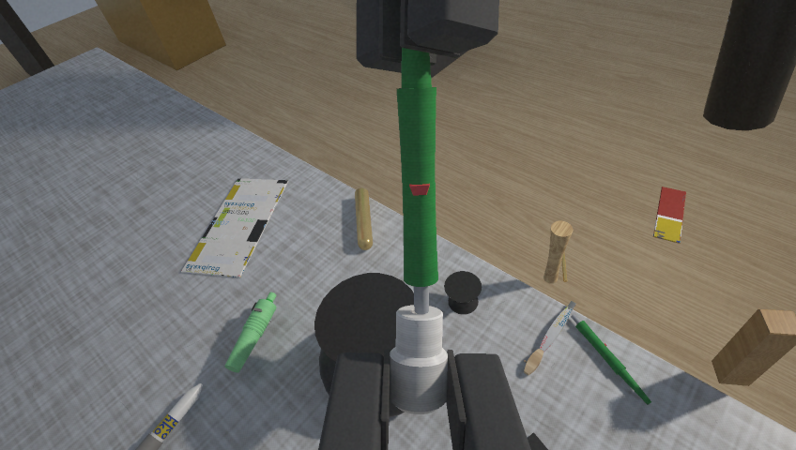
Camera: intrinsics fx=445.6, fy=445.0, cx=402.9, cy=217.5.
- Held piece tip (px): (421, 310)
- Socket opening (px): (419, 311)
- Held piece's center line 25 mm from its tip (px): (419, 215)
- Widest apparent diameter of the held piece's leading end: 15 px
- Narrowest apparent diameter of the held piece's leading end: 7 px
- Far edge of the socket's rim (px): (419, 308)
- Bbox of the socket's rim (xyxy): [411, 308, 427, 314]
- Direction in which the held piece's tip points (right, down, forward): [0.03, 0.95, 0.31]
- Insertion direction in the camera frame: [-0.01, 0.99, 0.10]
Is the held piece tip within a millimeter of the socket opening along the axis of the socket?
Yes
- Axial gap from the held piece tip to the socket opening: 0.5 mm
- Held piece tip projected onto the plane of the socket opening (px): (421, 312)
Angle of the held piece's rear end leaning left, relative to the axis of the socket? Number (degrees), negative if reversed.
2
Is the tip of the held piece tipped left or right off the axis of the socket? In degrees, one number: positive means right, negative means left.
2
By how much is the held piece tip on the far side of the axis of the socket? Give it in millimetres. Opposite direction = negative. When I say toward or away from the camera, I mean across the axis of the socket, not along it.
-1.0
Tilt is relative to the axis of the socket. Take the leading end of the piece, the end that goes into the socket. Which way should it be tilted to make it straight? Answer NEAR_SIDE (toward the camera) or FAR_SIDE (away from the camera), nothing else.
NEAR_SIDE
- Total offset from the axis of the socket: 1.2 mm
